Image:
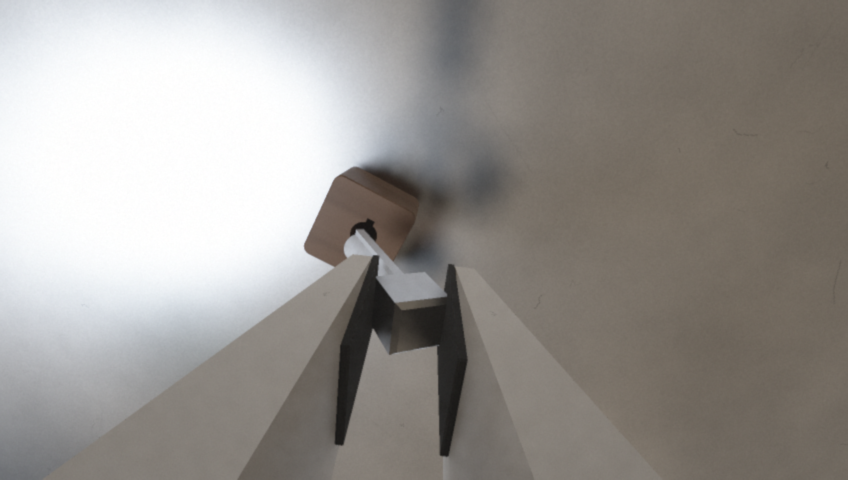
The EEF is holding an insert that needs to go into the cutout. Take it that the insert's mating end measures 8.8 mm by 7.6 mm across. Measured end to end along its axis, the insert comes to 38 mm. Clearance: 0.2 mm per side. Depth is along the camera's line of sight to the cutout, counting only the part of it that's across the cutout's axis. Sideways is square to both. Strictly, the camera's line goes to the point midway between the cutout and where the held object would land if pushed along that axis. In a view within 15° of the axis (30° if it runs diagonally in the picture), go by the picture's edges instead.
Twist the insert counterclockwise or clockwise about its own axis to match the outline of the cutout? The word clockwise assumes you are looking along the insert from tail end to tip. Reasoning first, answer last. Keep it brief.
Across its tip, its midline runs from (344, 248) to (372, 246)
Matched to the cutout, that would run from (345, 243) to (370, 251)
So it's rolled about 21° counterclockwise
Answer: clockwise
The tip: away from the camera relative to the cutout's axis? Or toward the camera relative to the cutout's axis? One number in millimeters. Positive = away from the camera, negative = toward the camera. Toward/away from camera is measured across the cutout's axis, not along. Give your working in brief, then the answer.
Tip at (358, 247), cutout at (363, 235)
Gap along the axis ≈ 12.8 mm
Pushed straight in, it lands at (367, 232)
Its miss has a component of 3.7 px toward the camera
Scale that way ≈ 3.22 px/mm
Offset = 3.7 / 3.22 = 1.1 mm
Answer: -1.1
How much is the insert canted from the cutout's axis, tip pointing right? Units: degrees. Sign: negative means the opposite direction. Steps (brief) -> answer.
Tip at (358, 247)
30 mm back along its center line: (403, 304)
If it were straight, that would be at (325, 301)
The difference has a component of 68.9 px right
At about 5.24 px/mm, that's 68.9 / 5.24 = 13.1 mm
Its tail end leans asin(13.1 / 30) = 26° that way, so its tip points left
Answer: -26
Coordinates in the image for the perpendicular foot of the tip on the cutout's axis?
(354, 249)
